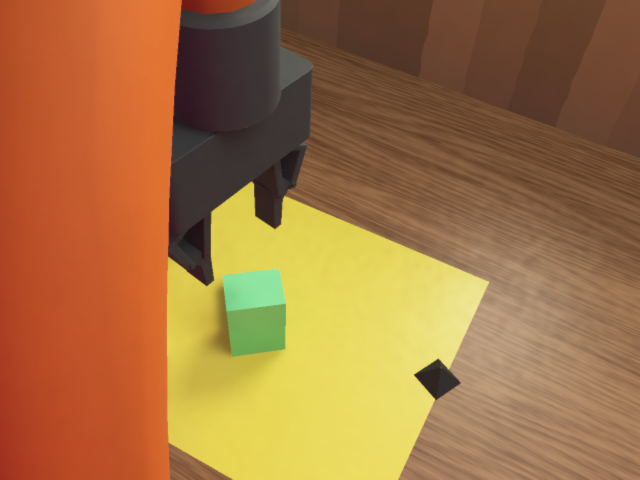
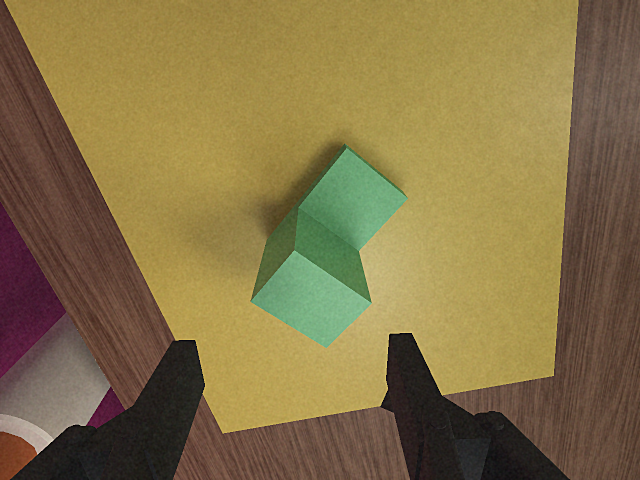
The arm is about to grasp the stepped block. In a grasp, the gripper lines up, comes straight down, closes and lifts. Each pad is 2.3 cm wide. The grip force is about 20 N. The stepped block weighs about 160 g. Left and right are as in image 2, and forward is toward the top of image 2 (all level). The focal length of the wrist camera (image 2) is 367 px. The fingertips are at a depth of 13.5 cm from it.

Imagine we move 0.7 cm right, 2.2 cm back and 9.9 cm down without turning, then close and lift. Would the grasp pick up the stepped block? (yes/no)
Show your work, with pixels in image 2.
Open fingertips: (258, 275) and (366, 272)
Their height above the table: 2.8 cm
Way in: clear.
The fingers overlap it by 4.6 cm from their tips.
Width at the pads: 6.2 cm
Once gripped, the pads press on it head-on.
Weight: about 160 g
Center of mass: (320, 252), 1.7 cm horizontally from the middle of where it's gripped
The pads can hold that.
Answer: yes

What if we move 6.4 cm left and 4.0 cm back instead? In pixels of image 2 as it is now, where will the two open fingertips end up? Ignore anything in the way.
(56, 439) and (224, 433)

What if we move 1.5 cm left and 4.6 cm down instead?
(195, 294) and (338, 289)
